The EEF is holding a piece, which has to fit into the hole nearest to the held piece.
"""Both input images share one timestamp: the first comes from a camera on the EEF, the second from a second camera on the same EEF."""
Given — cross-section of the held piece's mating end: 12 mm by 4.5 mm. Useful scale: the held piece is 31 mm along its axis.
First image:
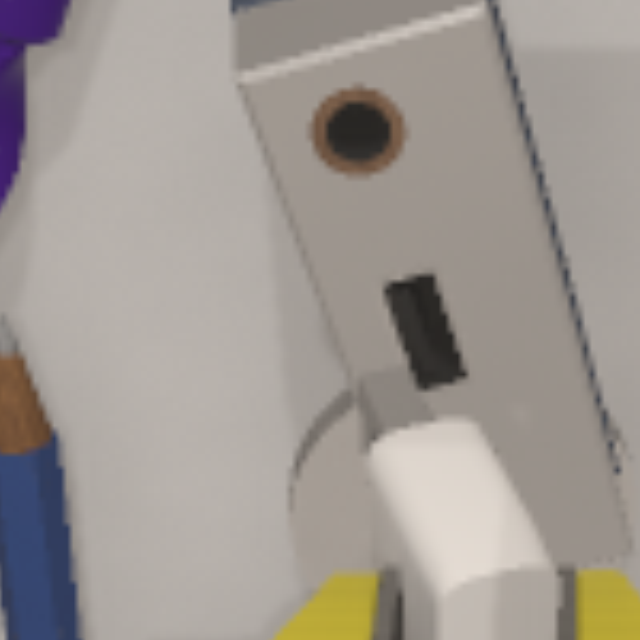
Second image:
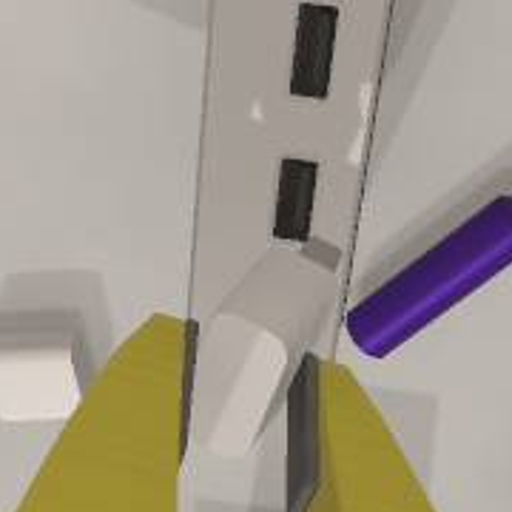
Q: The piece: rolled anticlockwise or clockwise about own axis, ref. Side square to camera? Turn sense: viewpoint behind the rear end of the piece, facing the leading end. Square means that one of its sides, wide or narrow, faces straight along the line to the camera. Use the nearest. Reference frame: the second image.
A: Anticlockwise
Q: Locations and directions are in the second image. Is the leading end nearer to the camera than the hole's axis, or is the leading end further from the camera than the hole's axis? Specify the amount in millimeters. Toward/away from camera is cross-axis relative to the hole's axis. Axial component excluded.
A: Further, 2 mm
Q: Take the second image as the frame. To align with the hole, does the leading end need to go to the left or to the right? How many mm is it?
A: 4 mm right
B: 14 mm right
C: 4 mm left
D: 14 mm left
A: C
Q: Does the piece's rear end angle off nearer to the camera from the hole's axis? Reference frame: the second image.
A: Yes
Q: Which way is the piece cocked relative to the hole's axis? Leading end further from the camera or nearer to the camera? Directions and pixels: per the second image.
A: Further
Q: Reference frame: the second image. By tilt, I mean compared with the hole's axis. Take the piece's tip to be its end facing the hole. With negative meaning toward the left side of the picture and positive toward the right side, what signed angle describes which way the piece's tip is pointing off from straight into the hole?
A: +13°
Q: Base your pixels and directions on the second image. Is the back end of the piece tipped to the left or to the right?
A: left
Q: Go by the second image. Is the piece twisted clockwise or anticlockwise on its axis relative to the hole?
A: Clockwise
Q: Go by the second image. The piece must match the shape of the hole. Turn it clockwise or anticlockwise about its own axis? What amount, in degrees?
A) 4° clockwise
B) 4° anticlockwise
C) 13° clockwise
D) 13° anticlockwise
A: D
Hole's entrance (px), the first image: (425, 333)
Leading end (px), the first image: (385, 423)
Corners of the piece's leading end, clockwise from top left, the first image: (356, 373), (406, 363), (412, 471), (364, 481)
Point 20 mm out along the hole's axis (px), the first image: (440, 451)
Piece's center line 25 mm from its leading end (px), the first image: (475, 604)
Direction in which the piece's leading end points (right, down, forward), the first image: [-0.33, -0.63, 0.70]
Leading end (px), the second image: (312, 280)
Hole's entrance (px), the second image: (295, 200)
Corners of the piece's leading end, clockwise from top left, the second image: (313, 233), (344, 249), (311, 325), (280, 310)
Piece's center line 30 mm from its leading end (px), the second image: (231, 383)
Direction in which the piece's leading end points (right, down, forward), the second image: [0.32, -0.41, 0.85]
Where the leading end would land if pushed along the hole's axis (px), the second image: (323, 218)
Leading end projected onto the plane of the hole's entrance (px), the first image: (376, 325)
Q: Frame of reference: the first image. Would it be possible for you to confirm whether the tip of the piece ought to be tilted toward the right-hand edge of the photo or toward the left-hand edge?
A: It ought to be tilted toward the right-hand edge.
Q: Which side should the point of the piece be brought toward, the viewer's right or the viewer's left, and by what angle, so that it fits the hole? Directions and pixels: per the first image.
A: The viewer's right, 14°
